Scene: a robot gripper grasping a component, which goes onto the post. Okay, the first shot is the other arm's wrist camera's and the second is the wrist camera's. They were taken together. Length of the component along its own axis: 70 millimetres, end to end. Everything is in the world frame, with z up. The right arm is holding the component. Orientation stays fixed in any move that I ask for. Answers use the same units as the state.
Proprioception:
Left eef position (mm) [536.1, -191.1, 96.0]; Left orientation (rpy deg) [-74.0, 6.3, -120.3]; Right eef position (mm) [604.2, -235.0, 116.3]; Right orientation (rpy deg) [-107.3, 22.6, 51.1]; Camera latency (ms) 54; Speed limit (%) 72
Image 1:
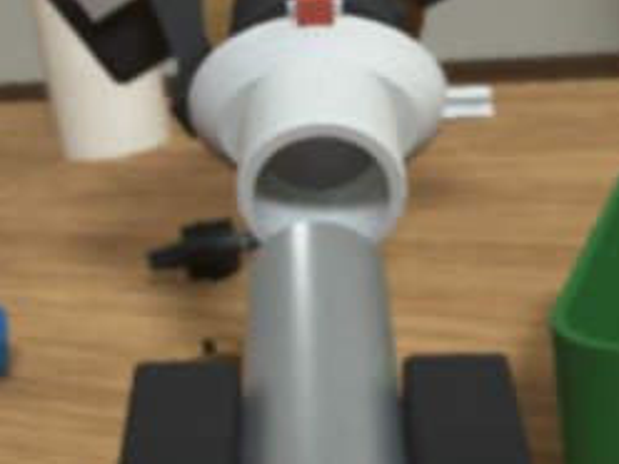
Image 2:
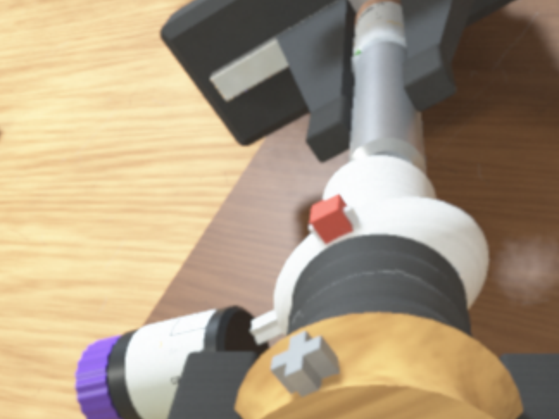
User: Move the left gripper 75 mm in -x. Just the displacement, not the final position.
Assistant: [-75.0, 0.0, 0.0]
